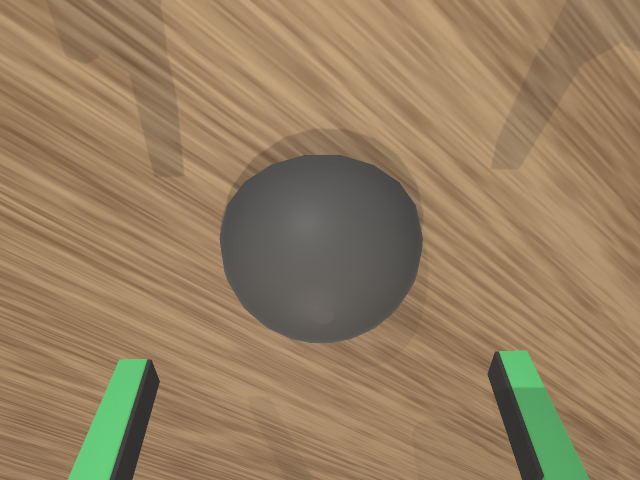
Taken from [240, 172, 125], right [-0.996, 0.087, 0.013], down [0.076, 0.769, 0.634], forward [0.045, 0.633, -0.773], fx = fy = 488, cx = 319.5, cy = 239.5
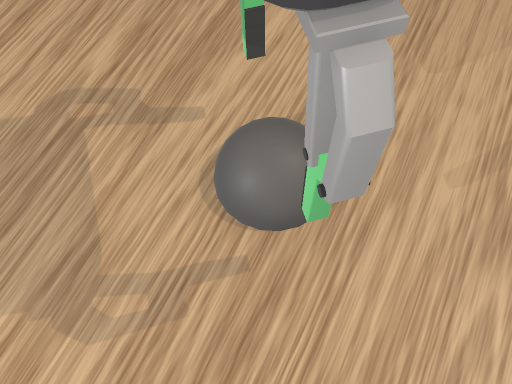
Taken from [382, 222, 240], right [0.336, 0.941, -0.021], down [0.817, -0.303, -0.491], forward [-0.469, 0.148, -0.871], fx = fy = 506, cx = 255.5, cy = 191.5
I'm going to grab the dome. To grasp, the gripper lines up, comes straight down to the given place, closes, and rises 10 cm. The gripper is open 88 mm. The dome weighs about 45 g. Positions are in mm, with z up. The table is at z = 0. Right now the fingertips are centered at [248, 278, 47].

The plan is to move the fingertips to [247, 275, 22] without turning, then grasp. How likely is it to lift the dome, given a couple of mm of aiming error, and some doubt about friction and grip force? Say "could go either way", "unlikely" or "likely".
unlikely

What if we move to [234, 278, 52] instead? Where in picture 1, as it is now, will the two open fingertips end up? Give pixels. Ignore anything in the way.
[205, 383] and [552, 375]

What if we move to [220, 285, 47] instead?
[263, 378] and [590, 371]

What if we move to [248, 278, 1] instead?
[190, 254] and [451, 248]

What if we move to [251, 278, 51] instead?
[141, 383] and [483, 376]
